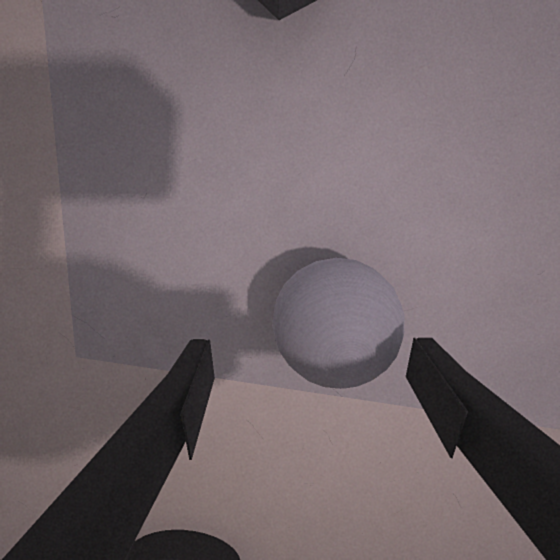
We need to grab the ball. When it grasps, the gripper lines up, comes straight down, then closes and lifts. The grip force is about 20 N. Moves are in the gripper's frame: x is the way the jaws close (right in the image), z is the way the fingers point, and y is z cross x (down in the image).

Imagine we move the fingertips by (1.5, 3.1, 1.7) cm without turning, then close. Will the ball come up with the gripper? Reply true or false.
false
